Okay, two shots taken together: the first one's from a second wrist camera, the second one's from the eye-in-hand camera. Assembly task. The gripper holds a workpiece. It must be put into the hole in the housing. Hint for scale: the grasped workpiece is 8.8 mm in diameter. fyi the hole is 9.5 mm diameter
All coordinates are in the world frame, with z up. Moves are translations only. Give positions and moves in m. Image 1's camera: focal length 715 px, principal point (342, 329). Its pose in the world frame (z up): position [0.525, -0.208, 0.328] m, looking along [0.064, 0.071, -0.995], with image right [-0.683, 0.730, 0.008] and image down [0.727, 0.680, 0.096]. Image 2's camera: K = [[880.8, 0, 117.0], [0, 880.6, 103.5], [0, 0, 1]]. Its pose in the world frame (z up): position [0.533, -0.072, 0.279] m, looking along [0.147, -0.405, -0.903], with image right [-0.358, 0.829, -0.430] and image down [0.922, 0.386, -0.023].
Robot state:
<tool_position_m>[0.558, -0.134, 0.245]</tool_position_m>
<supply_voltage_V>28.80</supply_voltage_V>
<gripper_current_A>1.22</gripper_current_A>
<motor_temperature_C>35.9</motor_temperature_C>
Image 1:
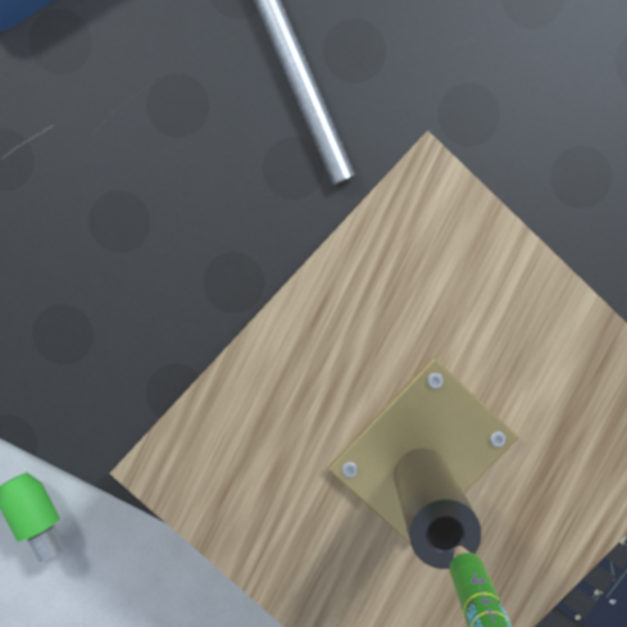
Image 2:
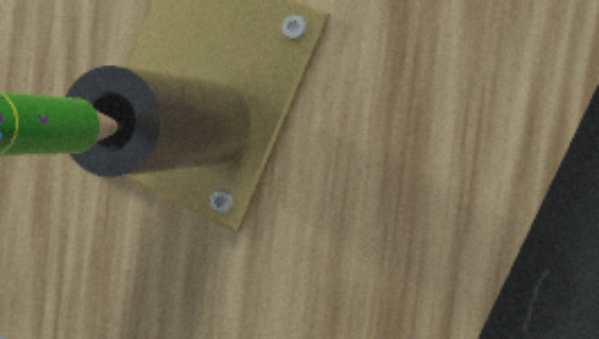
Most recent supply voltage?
28.80 V

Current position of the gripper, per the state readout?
[0.558, -0.134, 0.245]

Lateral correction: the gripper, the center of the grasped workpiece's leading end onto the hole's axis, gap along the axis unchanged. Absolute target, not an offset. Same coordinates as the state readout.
[0.558, -0.138, 0.245]
